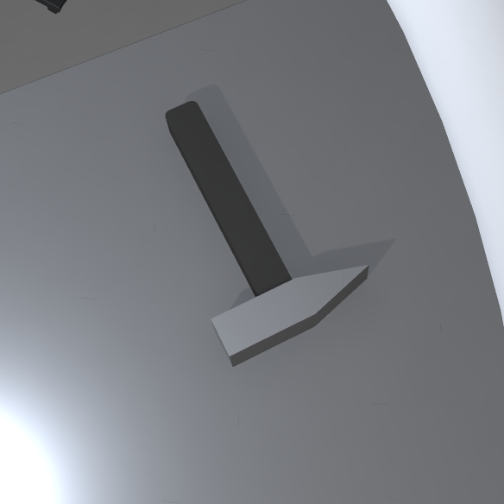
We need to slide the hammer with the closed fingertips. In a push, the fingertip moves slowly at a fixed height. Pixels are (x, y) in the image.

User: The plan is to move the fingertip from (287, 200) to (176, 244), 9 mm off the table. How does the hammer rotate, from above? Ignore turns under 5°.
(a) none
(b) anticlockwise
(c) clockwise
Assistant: b
